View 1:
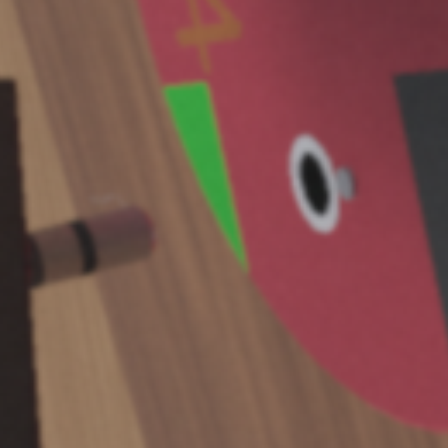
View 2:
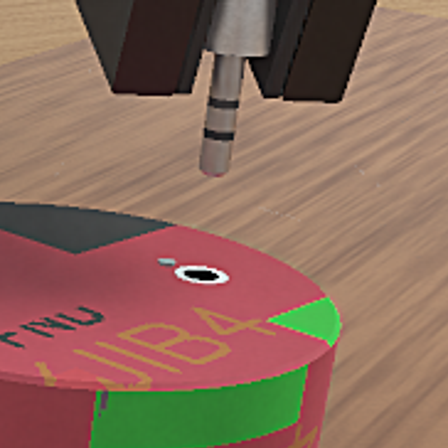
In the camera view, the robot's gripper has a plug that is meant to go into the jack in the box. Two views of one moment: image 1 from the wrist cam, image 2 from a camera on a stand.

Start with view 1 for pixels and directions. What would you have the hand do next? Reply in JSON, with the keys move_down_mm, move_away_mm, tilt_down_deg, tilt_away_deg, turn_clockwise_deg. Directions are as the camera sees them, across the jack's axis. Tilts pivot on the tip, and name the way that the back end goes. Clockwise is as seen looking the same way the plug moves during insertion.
{"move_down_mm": -0.2, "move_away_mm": 0.5, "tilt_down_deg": 0, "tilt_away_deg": 0, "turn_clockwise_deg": 0}
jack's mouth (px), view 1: (314, 183)
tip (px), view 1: (147, 230)
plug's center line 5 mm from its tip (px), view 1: (73, 249)
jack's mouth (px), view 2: (201, 275)
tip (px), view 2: (212, 173)
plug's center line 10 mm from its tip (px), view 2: (226, 84)
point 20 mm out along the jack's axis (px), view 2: (226, 102)
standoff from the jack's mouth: 11.8 mm
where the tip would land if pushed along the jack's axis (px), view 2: (198, 273)
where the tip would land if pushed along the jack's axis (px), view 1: (318, 185)
